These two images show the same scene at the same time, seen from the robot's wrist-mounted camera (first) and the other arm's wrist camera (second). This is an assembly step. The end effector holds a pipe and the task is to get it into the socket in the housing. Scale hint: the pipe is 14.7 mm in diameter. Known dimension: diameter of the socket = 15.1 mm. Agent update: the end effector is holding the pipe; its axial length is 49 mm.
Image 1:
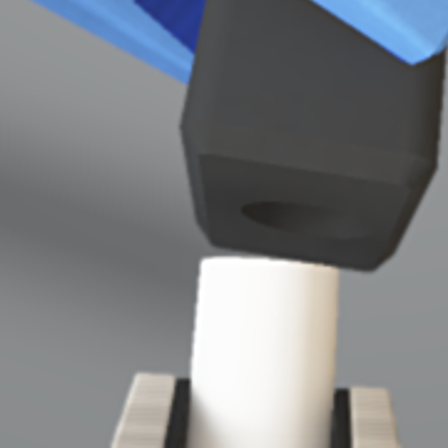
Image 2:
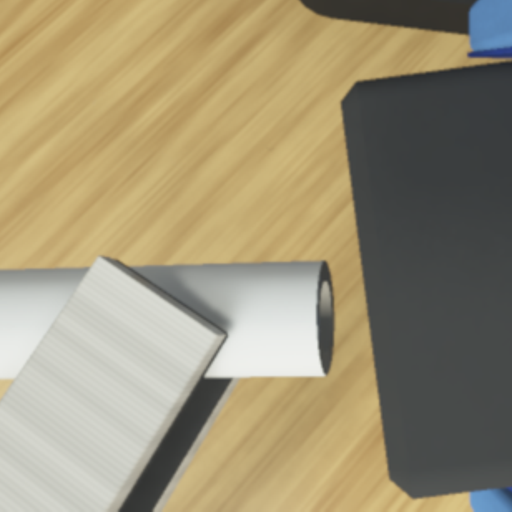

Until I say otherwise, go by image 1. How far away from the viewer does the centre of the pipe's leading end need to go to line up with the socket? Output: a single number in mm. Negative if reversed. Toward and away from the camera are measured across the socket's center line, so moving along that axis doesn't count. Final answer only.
2.6

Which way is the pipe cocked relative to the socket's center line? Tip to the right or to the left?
left

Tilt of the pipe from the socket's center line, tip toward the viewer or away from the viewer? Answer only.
toward

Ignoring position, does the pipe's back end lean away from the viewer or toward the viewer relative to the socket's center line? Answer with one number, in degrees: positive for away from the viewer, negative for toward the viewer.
6

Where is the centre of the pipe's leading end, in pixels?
(270, 265)

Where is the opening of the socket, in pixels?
(307, 220)

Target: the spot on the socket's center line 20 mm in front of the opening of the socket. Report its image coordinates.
(278, 426)

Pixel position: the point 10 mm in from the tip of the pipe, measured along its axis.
(263, 371)

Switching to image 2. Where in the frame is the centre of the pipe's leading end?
(325, 317)

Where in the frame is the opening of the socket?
(366, 292)

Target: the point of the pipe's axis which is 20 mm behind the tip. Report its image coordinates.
(179, 319)

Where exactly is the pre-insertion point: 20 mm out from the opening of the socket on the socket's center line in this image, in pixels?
(220, 311)

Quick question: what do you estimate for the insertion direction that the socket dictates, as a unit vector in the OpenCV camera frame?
[0.99, -0.13, -0.01]

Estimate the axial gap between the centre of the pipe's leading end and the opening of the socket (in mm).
5.6

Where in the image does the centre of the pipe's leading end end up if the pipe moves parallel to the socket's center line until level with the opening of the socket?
(368, 311)

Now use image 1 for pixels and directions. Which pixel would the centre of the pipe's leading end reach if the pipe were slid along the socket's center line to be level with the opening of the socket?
(279, 210)

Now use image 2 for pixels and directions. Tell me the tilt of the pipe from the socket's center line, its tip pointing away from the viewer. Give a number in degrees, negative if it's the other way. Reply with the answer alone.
-6

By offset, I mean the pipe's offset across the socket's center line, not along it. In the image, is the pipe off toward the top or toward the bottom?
Bottom

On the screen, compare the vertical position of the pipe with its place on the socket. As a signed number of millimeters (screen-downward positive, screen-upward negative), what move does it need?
-2.6 mm
